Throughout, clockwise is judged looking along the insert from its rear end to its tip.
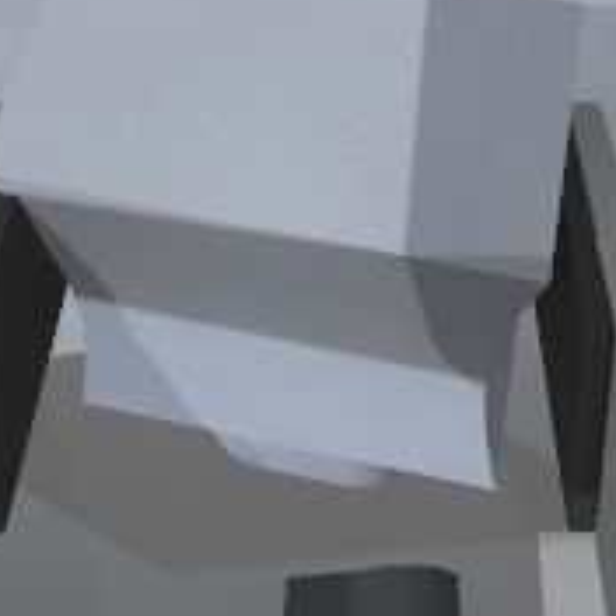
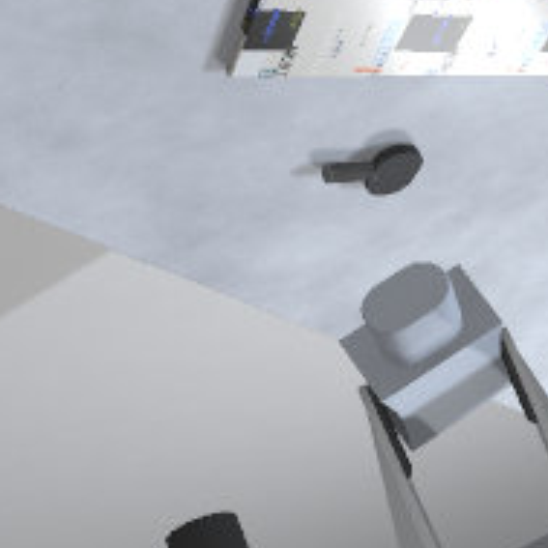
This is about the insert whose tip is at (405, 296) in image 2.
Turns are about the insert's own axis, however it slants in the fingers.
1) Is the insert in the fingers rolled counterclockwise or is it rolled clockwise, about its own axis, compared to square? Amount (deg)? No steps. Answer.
clockwise, 12 degrees
